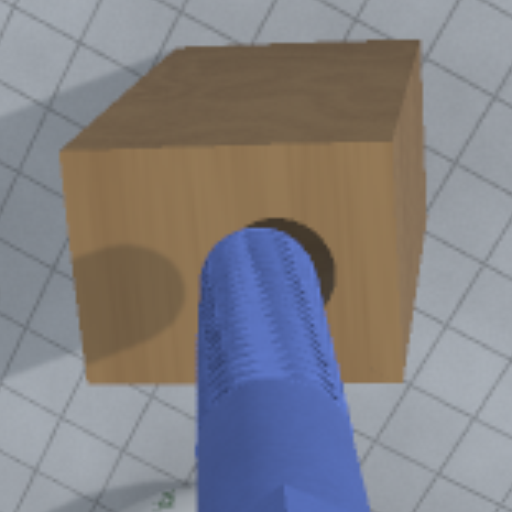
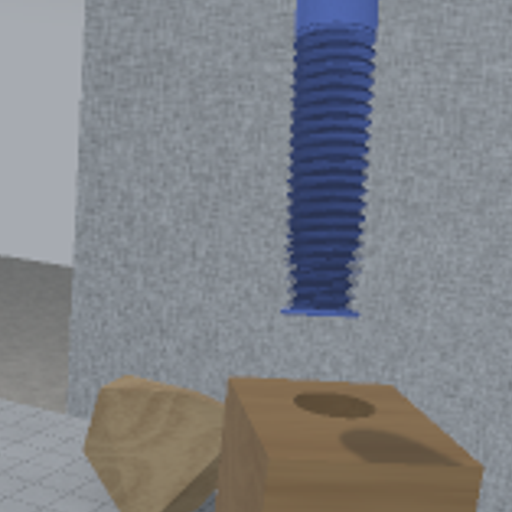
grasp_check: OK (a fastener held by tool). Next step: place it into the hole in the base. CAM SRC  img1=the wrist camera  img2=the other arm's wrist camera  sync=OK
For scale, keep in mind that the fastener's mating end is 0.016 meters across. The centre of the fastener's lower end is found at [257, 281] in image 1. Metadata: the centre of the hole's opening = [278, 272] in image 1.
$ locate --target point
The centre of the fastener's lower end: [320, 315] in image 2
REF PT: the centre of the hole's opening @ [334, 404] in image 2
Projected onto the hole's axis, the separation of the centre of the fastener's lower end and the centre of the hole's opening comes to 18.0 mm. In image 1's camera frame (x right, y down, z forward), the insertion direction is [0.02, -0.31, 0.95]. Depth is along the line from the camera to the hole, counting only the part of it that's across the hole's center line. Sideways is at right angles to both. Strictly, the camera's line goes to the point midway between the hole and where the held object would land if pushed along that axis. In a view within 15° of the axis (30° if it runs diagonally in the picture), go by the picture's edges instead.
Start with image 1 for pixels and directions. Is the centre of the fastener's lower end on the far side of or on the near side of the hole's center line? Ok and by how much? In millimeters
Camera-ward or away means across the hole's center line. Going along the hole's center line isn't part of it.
5 mm to the near side
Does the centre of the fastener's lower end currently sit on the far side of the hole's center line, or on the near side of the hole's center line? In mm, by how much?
5 mm to the near side
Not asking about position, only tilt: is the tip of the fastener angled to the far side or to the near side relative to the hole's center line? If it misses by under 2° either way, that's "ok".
Far side
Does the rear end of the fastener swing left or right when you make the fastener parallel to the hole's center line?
Left
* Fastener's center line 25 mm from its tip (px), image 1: [264, 348]
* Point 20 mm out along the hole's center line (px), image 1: [257, 323]
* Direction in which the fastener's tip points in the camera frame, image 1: [-0.17, -0.28, 0.94]
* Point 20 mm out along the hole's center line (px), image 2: [347, 307]
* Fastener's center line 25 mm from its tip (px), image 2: [327, 186]
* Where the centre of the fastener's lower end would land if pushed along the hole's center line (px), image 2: [309, 403]
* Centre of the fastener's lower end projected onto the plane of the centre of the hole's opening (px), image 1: [276, 238]
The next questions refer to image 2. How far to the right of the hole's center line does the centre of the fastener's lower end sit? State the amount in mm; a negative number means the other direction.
-5
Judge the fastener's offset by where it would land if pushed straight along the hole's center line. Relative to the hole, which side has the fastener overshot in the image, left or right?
Left
